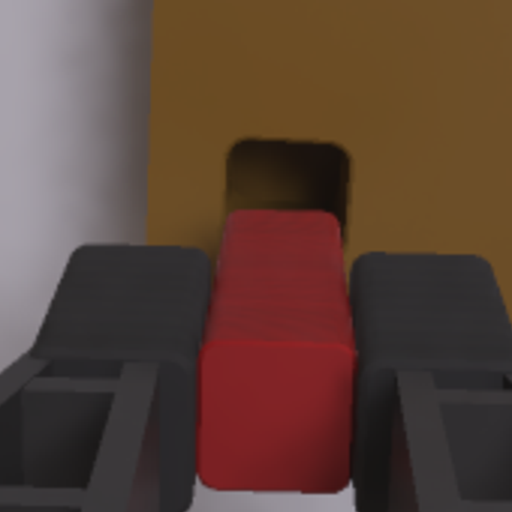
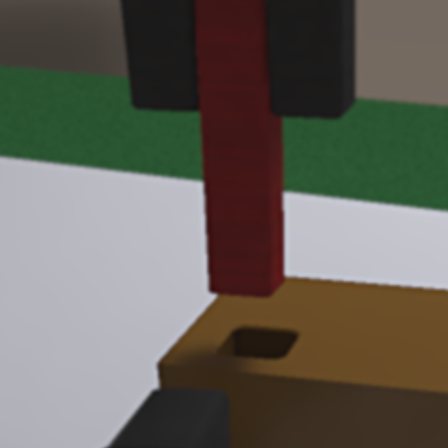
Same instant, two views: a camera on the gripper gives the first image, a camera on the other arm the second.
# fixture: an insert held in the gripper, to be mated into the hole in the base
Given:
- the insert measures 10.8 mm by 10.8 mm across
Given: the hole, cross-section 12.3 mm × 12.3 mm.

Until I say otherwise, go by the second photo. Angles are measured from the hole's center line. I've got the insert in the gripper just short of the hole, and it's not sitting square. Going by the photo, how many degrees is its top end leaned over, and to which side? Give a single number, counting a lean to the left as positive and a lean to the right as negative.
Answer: -2°
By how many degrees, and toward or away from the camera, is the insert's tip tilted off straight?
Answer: 5 degrees, toward the camera.
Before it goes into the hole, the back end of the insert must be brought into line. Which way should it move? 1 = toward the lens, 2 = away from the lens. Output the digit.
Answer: 1
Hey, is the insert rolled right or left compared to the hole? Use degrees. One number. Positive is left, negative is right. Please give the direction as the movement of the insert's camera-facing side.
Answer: -1
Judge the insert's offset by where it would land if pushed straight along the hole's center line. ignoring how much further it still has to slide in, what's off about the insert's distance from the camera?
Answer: it's too close
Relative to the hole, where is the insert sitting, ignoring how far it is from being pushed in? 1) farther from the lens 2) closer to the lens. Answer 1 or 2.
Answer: 2
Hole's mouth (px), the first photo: (285, 202)
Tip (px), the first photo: (281, 265)
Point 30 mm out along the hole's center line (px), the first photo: (283, 295)
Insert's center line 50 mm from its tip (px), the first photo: (276, 418)
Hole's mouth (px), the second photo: (257, 341)
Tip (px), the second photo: (247, 287)
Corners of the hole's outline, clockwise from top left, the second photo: (235, 324), (301, 330), (282, 359), (212, 353)
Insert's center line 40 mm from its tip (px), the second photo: (239, 26)
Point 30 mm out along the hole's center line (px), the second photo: (248, 168)
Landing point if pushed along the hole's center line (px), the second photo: (251, 349)
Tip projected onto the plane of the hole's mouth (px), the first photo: (282, 233)
